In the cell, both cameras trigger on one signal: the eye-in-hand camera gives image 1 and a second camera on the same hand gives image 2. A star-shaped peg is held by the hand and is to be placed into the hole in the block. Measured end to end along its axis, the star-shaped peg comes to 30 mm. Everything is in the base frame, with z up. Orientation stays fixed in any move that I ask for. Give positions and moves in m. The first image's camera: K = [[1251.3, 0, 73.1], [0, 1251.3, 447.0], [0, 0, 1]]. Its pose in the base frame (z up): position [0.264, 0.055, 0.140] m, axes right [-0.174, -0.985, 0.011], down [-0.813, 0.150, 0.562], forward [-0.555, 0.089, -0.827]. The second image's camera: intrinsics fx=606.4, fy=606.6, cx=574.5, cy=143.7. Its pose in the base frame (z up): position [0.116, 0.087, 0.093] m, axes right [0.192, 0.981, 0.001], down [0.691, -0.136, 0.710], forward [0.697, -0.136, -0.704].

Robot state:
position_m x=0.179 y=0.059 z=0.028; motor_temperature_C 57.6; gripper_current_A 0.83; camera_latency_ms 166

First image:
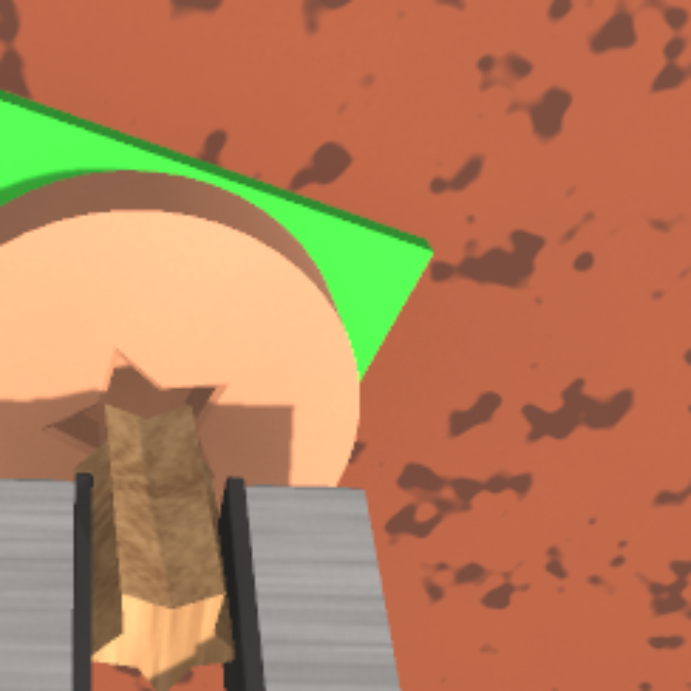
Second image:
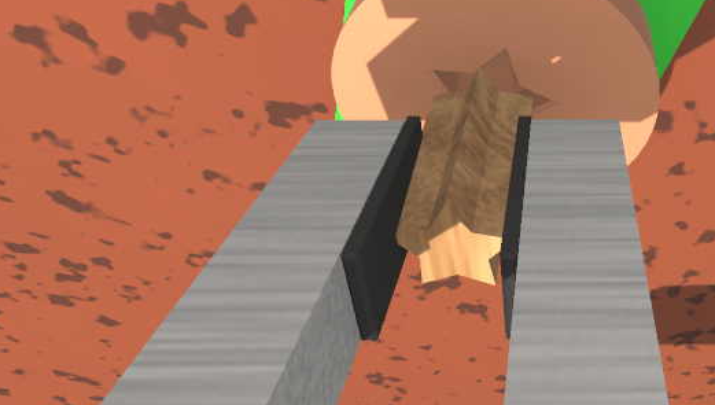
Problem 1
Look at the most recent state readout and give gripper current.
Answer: 0.83 A
